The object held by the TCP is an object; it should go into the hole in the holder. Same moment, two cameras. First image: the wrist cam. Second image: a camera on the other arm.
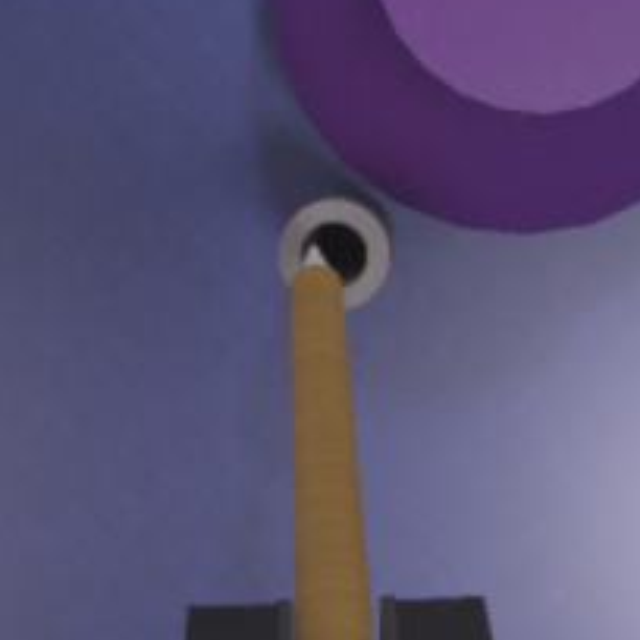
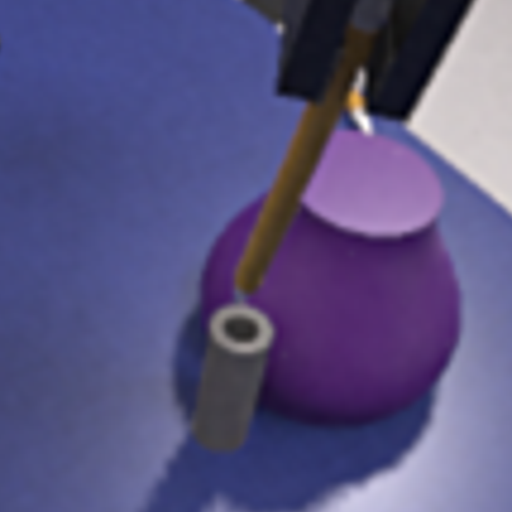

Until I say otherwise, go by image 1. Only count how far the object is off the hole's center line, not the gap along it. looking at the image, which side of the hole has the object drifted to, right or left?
left
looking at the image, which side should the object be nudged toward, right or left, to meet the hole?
right
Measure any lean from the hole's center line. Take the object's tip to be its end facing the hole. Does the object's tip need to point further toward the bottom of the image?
Yes
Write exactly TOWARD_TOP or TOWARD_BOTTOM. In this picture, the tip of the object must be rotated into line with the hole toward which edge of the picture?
TOWARD_BOTTOM
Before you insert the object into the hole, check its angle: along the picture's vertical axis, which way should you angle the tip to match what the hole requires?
Down
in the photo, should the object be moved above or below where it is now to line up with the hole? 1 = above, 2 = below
2
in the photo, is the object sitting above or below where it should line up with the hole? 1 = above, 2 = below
1
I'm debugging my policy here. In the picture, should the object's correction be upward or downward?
Downward
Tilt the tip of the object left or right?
Right
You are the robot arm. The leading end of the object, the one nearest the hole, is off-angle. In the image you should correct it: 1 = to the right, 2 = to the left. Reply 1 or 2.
1
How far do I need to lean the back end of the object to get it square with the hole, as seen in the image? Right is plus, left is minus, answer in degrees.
-5°
